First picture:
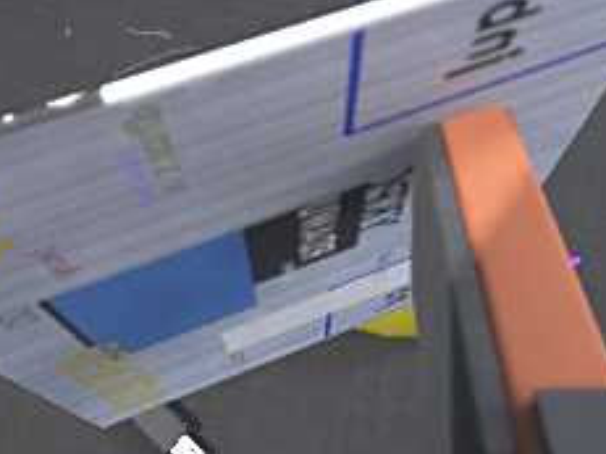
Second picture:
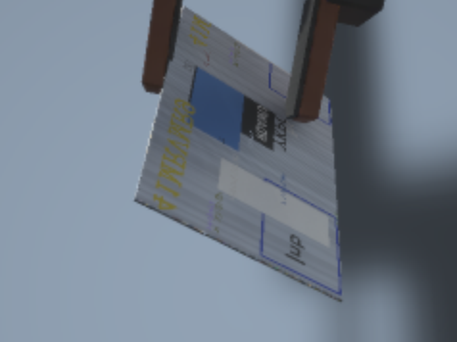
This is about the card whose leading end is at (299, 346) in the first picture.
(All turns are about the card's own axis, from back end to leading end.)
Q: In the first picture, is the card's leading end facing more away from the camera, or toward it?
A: Away
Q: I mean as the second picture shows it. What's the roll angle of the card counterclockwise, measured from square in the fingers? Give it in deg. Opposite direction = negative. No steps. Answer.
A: -21
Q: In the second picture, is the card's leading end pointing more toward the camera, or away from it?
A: Toward
